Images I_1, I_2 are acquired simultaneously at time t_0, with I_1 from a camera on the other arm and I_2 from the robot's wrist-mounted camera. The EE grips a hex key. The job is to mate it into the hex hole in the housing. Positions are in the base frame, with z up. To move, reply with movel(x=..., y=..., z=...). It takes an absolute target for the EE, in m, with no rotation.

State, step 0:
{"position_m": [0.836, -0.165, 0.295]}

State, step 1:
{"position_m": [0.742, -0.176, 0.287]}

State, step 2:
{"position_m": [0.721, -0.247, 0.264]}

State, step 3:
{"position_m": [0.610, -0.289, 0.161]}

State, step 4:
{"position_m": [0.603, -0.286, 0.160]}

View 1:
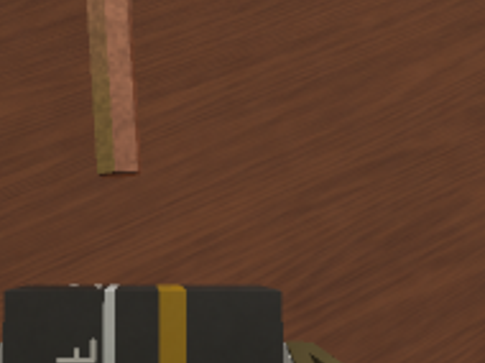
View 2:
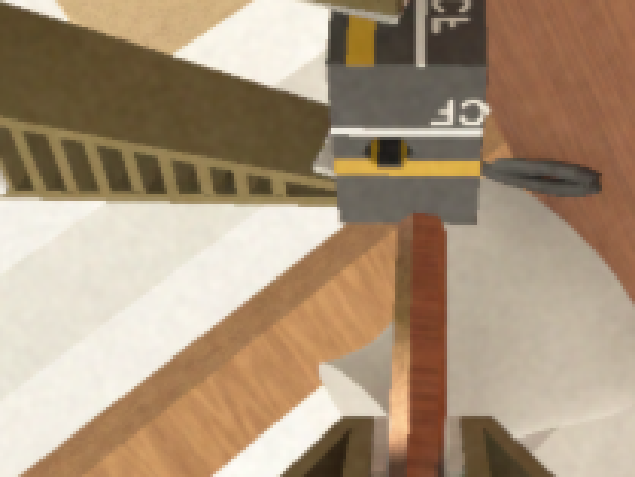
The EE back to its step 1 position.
movel(x=0.742, y=-0.176, z=0.287)
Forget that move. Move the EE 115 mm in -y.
movel(x=0.603, y=-0.401, z=0.160)
